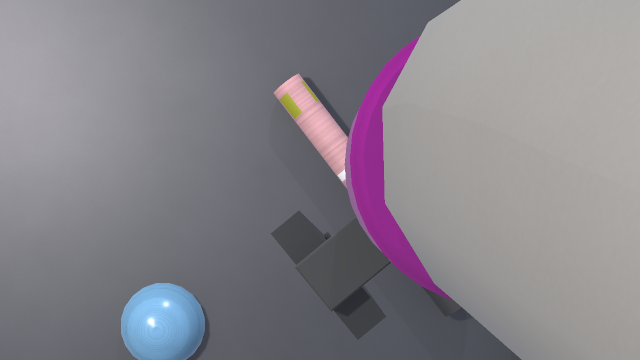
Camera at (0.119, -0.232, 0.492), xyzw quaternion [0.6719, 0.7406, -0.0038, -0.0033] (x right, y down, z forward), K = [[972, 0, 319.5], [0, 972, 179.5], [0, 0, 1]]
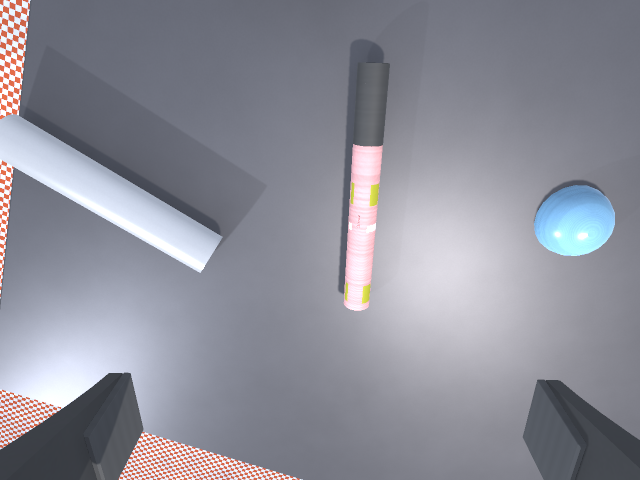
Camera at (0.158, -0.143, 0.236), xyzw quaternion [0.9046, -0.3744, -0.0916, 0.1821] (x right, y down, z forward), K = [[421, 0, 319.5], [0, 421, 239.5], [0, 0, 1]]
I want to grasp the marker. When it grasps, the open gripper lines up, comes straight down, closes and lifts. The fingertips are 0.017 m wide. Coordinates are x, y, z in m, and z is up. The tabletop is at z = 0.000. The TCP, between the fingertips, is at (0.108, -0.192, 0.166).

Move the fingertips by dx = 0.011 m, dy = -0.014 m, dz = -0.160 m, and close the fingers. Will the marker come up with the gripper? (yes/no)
yes

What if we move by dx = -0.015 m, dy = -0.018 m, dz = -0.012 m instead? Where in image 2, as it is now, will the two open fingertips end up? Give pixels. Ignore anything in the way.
(178, 434) and (499, 441)

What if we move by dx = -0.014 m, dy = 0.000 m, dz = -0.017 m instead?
(134, 382) and (456, 388)

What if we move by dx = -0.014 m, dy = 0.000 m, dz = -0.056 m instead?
(182, 304) and (427, 307)

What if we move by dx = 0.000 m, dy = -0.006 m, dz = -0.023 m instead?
(190, 350) and (505, 355)

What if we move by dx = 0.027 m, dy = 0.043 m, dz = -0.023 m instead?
(94, 158) and (479, 158)

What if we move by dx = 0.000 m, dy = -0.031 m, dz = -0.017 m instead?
(255, 418) and (569, 424)
